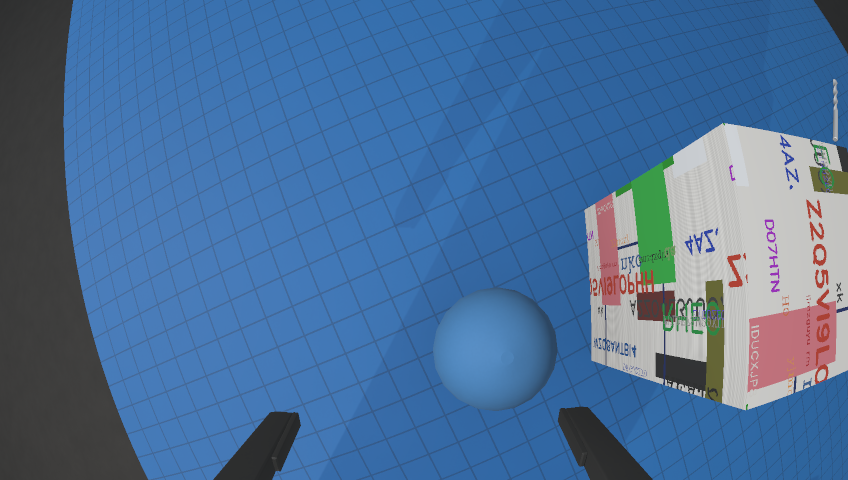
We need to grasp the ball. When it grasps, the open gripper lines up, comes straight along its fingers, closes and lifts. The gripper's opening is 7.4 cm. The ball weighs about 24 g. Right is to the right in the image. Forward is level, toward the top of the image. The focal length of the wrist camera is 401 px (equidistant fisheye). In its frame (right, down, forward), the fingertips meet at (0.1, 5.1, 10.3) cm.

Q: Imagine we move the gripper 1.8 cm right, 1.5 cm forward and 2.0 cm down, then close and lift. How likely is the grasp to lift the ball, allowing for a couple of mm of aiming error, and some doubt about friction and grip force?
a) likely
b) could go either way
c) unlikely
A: b
